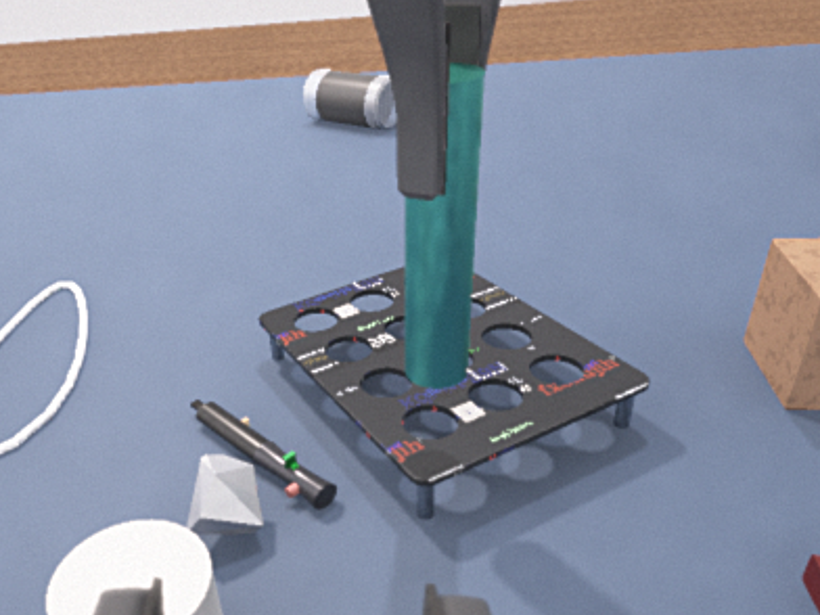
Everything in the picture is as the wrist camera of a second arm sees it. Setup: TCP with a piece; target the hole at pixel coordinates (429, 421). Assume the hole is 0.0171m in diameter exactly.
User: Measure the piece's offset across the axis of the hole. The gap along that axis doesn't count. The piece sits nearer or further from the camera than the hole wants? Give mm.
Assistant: Nearer, 9.1 mm.
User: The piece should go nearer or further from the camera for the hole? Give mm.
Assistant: Further, 9.1 mm.
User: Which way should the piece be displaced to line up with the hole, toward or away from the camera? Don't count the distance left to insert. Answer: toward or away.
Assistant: away
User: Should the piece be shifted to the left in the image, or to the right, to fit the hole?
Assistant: It should be shifted to the left.
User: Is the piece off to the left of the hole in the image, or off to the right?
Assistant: It's off to the right.
